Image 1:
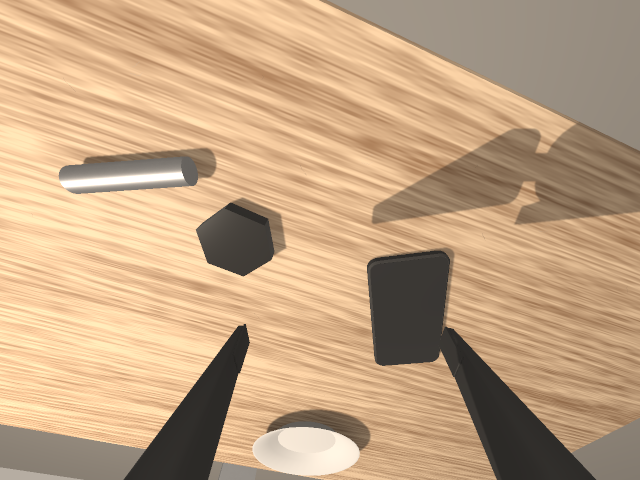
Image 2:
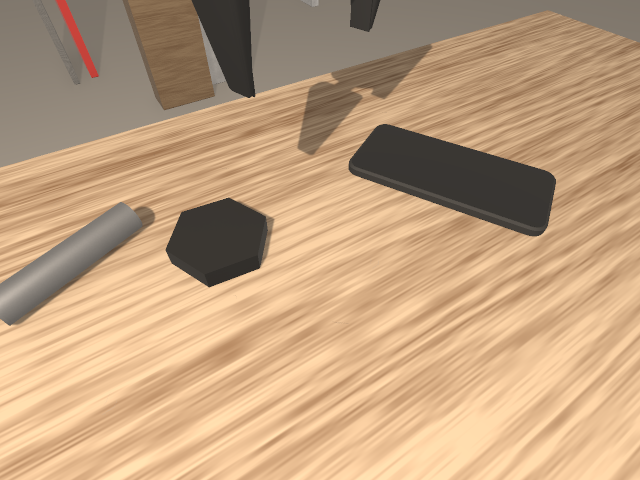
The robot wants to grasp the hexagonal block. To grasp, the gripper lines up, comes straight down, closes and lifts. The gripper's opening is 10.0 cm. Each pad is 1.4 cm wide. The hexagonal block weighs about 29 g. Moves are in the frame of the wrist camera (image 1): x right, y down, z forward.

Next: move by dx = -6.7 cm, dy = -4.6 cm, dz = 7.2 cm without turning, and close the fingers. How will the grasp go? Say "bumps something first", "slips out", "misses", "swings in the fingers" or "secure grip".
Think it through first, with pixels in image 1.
Open fingertips: (191, 243) and (313, 244)
Their height above the table: 0.8 cm
Way in: clear.
The fingers overlap it by 0.5 cm from their tips.
Width at the pads: 5.3 cm
Once gripped, the pads press on it head-on.
Weight: about 29 g
Center of mass: (237, 241), 0.2 cm horizontally from the middle of where it's gripped
The pads can hold that.
Answer: secure grip

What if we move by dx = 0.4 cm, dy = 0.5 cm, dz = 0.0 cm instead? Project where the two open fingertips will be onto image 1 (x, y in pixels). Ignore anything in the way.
(255, 342) and (448, 344)

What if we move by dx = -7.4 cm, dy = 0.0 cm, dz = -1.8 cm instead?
(72, 348) and (294, 351)

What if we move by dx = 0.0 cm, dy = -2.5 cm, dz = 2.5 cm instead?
(259, 277) and (421, 278)

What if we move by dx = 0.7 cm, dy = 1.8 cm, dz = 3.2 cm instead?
(273, 342) and (428, 345)

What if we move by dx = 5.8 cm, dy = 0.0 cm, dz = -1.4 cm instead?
(363, 344) and (583, 347)

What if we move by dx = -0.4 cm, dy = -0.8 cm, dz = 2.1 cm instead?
(251, 307) and (416, 308)

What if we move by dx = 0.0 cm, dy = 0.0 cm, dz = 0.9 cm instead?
(252, 326) and (432, 329)

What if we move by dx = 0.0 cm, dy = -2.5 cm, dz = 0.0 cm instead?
(248, 284) and (441, 286)
